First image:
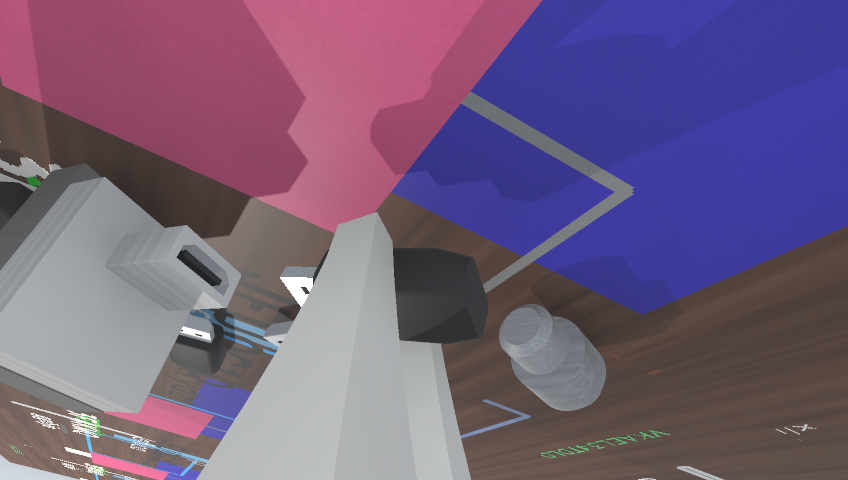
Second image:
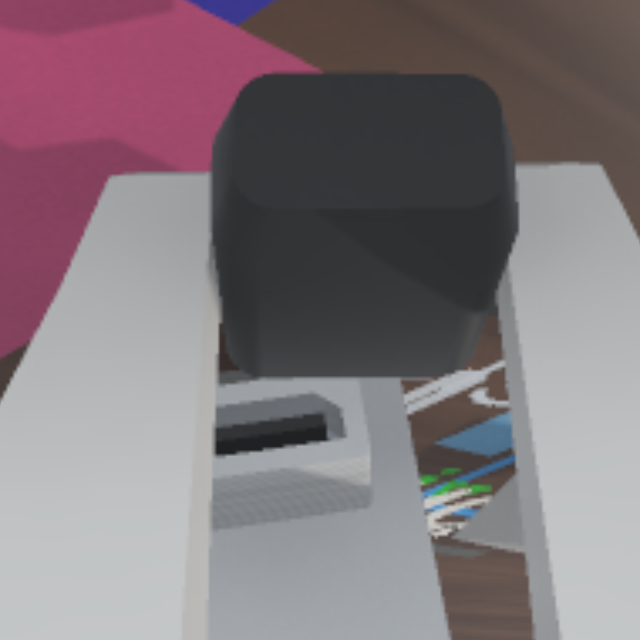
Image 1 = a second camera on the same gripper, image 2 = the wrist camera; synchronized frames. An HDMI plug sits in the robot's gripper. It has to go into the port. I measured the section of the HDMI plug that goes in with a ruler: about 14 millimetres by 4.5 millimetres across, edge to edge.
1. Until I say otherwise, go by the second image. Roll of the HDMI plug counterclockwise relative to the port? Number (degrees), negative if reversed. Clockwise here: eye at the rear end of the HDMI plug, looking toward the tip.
-7.6

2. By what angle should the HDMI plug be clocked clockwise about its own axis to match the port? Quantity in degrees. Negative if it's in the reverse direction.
-7.6

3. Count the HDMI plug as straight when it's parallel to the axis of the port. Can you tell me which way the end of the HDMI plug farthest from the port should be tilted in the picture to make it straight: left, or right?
Left

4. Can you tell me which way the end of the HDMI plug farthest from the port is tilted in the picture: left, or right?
Right

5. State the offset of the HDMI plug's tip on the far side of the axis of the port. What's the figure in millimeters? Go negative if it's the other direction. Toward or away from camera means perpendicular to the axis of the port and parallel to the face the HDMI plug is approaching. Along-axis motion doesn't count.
-2.0

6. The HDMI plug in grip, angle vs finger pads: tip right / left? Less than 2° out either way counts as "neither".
Left

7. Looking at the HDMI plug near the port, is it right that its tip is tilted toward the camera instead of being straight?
No
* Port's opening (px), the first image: [206, 268]
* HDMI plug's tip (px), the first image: [300, 291]
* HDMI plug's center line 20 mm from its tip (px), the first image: [387, 294]
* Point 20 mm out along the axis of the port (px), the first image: [283, 260]
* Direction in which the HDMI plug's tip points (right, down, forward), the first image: [-0.92, 0.01, 0.40]
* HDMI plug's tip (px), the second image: [346, 353]
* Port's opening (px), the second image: [264, 424]
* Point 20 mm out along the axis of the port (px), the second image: [246, 341]
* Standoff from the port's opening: 19.7 mm
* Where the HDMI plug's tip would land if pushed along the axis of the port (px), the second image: [350, 434]
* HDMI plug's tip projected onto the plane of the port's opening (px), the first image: [225, 296]

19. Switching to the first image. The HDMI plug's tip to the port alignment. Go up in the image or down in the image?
Up

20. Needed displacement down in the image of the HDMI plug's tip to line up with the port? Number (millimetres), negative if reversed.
-6.3
